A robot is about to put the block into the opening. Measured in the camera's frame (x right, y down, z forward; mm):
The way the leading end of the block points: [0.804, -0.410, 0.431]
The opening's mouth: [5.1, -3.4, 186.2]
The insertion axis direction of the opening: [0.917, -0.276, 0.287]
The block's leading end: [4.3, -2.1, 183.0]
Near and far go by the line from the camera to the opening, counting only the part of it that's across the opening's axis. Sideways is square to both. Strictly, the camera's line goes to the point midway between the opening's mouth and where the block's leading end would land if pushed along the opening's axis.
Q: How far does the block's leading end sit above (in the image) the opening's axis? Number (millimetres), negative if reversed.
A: -1.0
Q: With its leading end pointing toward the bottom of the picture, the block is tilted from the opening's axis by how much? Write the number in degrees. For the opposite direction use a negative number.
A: -9
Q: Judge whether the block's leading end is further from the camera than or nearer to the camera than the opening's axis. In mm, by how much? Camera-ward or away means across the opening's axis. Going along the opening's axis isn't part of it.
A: nearer, 2.7 mm
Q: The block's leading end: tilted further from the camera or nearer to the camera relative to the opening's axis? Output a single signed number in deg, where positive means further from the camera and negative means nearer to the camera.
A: 9
